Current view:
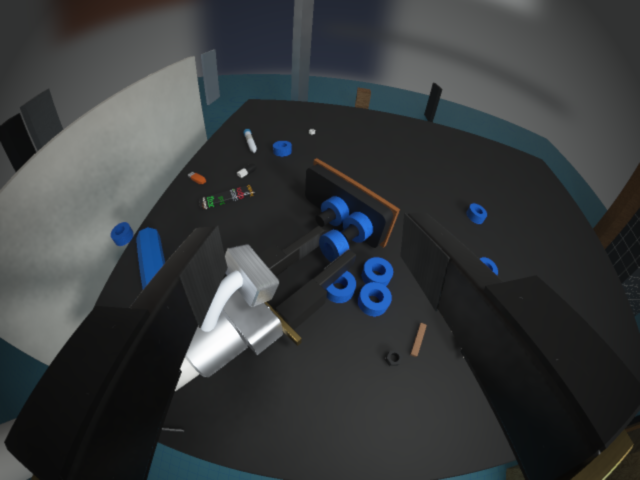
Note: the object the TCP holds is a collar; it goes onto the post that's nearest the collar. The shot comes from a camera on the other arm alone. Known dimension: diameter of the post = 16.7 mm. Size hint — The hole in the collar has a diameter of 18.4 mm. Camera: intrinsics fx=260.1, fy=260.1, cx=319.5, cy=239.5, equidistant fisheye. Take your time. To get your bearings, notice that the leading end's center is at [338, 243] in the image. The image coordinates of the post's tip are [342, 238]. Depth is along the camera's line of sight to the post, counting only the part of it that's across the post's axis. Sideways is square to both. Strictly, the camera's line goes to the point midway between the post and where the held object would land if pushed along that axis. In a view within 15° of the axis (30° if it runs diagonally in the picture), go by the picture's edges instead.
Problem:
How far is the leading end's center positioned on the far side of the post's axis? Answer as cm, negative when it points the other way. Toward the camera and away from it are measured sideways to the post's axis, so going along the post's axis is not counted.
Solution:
-0.10
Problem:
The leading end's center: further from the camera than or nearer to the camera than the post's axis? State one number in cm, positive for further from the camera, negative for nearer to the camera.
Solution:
-0.10
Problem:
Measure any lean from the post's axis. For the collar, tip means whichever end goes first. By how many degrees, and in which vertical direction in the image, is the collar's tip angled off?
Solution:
6° down
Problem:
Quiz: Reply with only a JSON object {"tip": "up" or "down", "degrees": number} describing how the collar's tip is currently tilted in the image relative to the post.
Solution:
{"tip": "down", "degrees": 6}
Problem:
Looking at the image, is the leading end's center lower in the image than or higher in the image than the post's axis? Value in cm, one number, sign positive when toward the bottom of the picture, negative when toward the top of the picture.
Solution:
0.18
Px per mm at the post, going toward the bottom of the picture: 0.8
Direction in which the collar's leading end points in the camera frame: [0.77, -0.43, 0.47]
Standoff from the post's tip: 0.98 cm
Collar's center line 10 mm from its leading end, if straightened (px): [333, 247]
